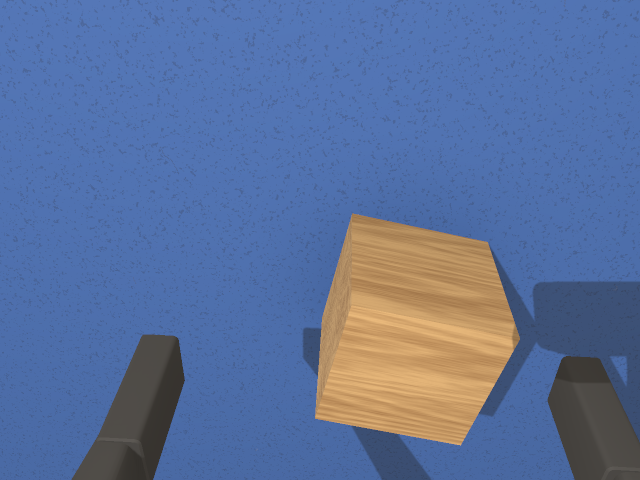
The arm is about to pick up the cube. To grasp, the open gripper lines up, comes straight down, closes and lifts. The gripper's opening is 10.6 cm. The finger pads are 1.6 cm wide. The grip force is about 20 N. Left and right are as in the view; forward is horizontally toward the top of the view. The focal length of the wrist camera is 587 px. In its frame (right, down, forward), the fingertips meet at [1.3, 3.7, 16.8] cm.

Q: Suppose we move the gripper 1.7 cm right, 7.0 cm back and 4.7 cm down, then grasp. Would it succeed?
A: No

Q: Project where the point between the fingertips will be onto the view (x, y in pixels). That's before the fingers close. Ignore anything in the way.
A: [397, 405]

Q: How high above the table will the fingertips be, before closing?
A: 3.1 cm
